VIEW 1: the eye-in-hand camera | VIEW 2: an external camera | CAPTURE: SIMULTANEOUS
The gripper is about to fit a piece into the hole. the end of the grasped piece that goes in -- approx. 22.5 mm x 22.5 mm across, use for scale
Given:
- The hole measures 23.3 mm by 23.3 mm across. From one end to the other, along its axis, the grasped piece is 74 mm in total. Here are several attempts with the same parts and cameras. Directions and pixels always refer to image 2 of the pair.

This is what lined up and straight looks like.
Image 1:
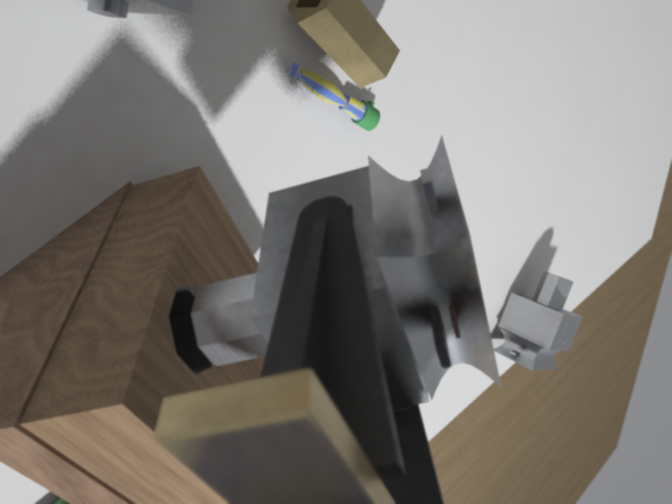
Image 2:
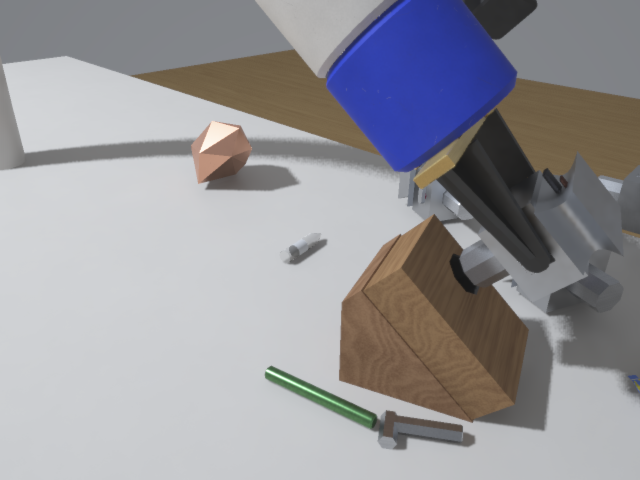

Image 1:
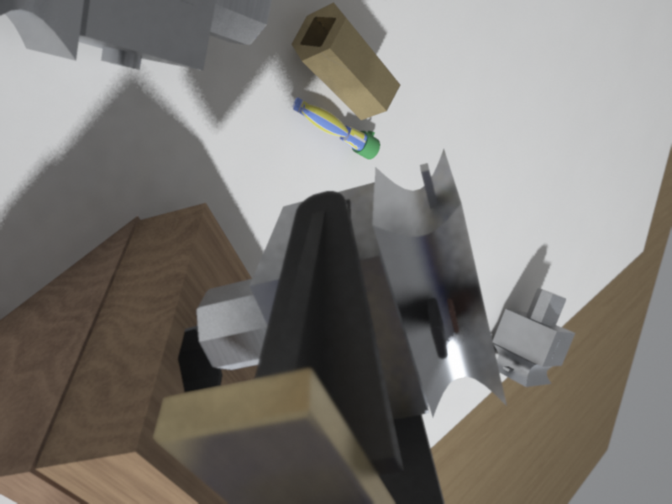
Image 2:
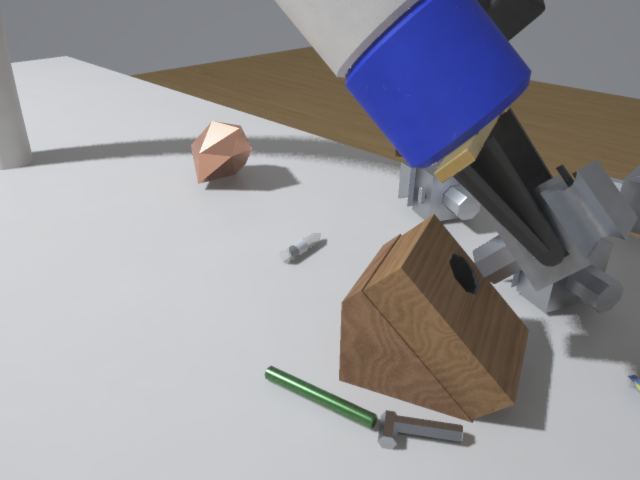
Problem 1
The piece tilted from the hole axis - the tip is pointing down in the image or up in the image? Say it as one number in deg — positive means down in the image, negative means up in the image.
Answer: 0
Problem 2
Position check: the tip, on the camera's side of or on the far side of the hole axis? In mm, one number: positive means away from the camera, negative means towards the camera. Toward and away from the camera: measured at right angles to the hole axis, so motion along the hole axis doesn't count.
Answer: 10
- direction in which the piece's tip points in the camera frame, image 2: [-0.65, 0.48, 0.59]
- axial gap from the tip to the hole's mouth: 9 mm

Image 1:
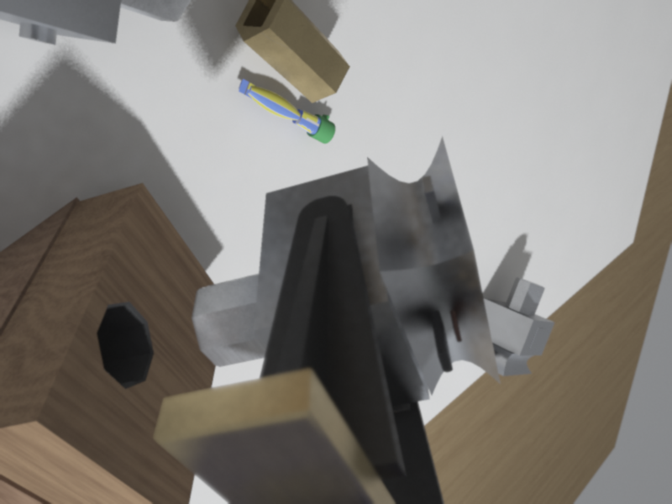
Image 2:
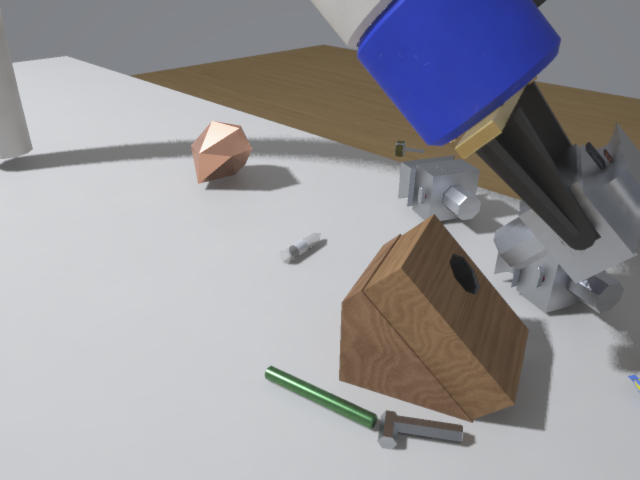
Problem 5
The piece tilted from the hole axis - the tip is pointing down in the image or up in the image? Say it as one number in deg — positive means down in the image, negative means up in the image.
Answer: 0
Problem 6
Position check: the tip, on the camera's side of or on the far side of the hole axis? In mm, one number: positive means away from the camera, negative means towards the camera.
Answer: 0
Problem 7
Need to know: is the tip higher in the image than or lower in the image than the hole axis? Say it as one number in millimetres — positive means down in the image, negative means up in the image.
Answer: 0
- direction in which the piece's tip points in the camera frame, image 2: [-0.65, 0.48, 0.60]
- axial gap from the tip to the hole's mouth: 28 mm
